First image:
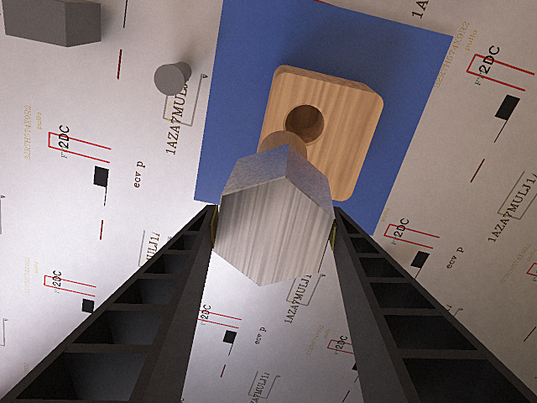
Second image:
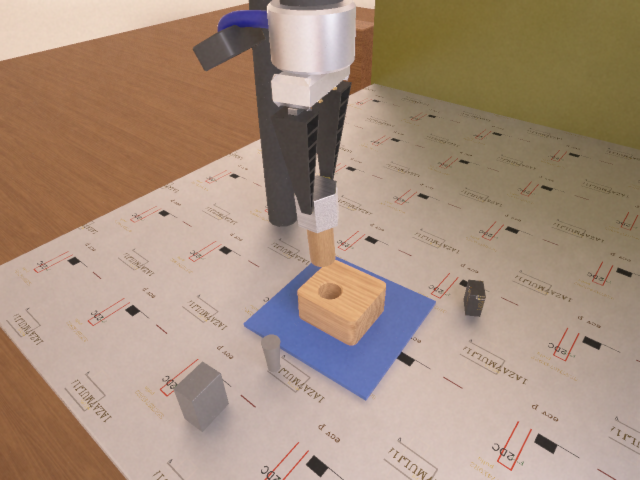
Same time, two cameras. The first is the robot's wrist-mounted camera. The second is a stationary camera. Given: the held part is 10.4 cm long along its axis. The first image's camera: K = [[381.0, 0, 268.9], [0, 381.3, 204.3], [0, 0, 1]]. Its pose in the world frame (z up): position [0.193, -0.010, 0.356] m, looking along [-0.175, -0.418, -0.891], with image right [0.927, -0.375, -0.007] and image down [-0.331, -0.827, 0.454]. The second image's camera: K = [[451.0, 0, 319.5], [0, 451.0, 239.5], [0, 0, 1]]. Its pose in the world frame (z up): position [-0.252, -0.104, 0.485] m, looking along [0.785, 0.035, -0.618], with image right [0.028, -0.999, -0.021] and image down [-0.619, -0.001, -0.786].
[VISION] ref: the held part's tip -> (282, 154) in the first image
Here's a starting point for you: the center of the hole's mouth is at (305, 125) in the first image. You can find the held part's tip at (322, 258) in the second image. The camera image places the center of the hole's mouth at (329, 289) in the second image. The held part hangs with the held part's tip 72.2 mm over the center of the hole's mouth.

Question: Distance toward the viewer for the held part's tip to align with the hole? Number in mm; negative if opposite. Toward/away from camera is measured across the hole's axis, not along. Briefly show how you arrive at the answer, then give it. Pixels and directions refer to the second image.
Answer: The second image: tip at (322, 258), hole at (329, 289)
The first image: tip at (282, 154), hole at (305, 125)
Let g be the gap along the axis, d the offset away from the second image's camera, and s the offset to the right in the second image
s ≈ -8.3 mm
In the second image it looks 38.9 mm out along the axis: 0.71 g + 0.7 d + 0.01 s = 38.9
In the first image it looks -18.6 mm across the axis (right is positive): 1.0 d + 0.1 s = -18.6
Solving: g = 72.4 mm, d = -17.8 mm
So: -17.8
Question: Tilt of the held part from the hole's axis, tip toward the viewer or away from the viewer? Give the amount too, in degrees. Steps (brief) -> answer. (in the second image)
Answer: If it were straight, the held part would be seen about 50° from end-on
It's seen about 47° from end-on
Its tail end leans 50 - 47 = 3° toward the viewer, so its tip points away from the viewer
So: 3 deg away
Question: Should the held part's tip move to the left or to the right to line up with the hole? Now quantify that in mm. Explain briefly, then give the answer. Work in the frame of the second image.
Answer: Tip at (322, 258), hole at (329, 289)
Gap along the axis ≈ 72.2 mm
Pushed straight in, it lands at (323, 299)
Its miss has a component of 6.2 px to the left
Scale that way ≈ 0.75 px/mm
Offset = 6.2 / 0.75 = 8.3 mm
So: 8.3 mm right
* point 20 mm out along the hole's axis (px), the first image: (307, 132)
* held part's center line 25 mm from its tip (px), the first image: (280, 167)
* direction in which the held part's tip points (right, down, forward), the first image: [0.07, -0.42, 0.90]
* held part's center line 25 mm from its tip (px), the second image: (321, 242)
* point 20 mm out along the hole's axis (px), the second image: (329, 279)
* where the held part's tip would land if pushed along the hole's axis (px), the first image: (280, 124)
